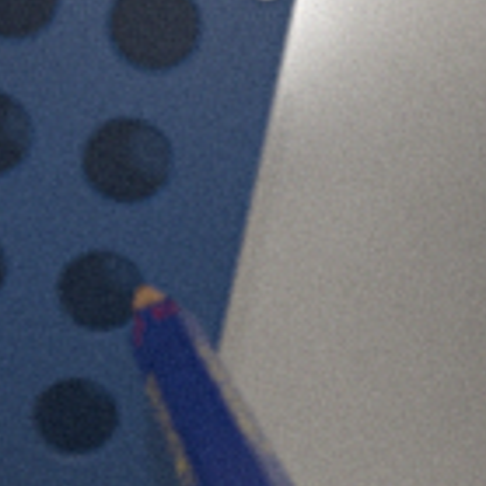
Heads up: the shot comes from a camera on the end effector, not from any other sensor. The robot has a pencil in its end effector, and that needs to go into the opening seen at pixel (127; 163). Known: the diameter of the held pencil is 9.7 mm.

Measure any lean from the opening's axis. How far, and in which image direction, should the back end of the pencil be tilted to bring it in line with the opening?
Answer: 11° to the left
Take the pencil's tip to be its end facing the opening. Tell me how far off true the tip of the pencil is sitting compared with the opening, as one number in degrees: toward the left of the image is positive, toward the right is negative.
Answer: 11°
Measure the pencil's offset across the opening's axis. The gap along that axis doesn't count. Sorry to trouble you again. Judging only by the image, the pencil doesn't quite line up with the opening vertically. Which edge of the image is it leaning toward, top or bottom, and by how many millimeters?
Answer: Bottom, 17 mm
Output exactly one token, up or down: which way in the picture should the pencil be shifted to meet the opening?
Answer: up
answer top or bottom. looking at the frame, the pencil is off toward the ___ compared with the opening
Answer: bottom
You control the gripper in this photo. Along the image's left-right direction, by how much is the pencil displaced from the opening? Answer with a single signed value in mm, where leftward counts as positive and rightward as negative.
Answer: -2 mm
